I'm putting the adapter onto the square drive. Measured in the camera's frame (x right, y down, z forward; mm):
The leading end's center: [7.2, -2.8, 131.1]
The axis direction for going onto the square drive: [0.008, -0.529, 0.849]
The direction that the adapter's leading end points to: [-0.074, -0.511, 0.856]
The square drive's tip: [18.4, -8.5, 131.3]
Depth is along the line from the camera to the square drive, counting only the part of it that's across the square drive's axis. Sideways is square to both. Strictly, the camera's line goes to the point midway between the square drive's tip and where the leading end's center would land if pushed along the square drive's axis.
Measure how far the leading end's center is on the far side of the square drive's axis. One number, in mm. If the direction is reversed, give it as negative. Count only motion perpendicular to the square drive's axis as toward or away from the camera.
2.7
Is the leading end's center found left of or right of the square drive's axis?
left
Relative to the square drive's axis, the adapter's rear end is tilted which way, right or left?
right
